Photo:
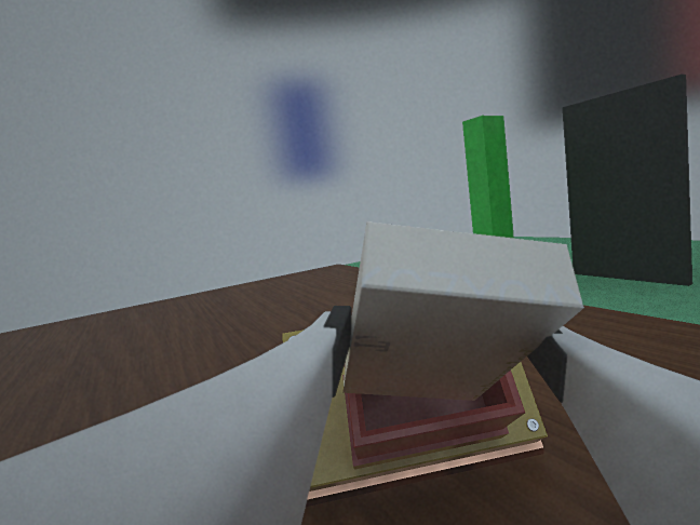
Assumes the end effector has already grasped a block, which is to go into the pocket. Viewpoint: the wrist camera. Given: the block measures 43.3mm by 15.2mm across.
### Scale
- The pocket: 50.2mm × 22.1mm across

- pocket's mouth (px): (431, 382)
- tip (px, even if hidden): (409, 373)
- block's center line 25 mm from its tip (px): (425, 346)
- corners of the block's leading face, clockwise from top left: (348, 348), (469, 357), (472, 399), (344, 391)
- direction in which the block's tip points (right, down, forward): [-0.16, 0.57, 0.80]
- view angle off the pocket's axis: 16.8°
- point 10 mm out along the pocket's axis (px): (435, 374)
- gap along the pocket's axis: 9.6 mm
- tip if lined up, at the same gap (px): (434, 374)
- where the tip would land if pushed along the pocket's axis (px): (407, 381)
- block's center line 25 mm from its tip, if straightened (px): (415, 347)

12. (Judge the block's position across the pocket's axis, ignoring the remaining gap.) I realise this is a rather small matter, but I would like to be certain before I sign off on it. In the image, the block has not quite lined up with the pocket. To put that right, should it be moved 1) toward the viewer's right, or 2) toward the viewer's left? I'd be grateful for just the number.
1

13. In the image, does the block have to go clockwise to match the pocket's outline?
No.

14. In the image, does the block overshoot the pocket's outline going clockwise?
Yes.

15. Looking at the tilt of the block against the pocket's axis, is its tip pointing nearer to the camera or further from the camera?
nearer

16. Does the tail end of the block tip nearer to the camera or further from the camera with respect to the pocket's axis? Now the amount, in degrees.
3.5° further

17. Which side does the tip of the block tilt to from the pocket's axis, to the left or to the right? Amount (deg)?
5.9° left
